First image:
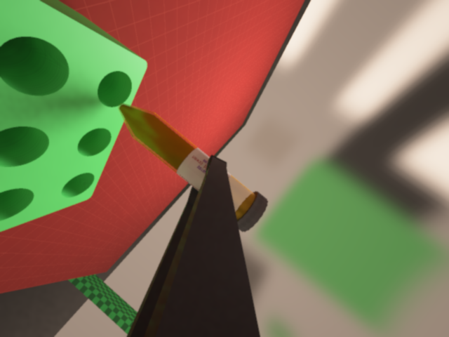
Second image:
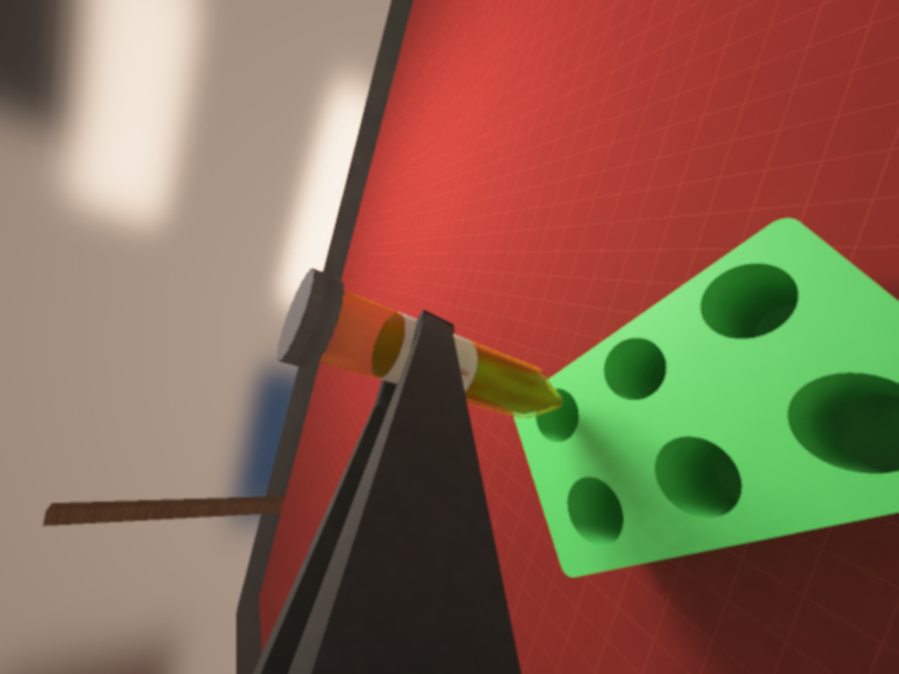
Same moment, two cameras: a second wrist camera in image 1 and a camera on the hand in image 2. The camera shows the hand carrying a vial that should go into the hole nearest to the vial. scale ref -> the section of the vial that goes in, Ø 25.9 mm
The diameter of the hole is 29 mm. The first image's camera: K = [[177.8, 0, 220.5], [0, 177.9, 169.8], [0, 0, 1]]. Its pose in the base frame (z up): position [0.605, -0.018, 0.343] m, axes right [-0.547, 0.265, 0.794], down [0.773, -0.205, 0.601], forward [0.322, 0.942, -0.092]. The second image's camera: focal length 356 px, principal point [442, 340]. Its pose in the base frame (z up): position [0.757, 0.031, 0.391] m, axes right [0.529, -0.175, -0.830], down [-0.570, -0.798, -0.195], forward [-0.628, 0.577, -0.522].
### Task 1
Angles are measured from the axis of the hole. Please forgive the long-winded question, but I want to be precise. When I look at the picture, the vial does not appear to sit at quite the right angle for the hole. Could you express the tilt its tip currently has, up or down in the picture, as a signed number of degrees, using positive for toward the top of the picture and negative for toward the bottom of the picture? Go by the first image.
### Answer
+2°

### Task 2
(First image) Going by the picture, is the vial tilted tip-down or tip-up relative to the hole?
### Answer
tip-up

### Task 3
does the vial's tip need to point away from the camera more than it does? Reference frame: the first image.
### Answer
yes

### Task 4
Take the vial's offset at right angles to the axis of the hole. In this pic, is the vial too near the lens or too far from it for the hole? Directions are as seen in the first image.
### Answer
Too far

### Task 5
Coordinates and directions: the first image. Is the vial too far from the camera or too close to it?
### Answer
Too far from the camera, by 5.1 mm.
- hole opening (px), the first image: [116, 90]
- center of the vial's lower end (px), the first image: [121, 106]
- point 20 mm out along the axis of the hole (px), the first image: [135, 105]
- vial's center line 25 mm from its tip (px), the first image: [146, 127]
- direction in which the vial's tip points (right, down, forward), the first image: [-0.77, -0.63, -0.01]
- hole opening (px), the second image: [555, 414]
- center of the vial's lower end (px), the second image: [557, 402]
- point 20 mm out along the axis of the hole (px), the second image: [530, 411]
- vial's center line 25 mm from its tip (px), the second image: [524, 391]
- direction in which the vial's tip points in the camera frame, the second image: [0.80, 0.30, 0.51]
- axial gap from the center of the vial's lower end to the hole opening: 0.0076 m
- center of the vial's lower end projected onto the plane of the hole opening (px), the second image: [566, 403]
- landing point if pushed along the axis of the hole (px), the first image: [114, 101]

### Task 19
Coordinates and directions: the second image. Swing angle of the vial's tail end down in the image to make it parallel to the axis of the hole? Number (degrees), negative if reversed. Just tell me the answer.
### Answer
6

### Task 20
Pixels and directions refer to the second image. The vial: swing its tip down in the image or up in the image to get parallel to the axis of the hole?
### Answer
up
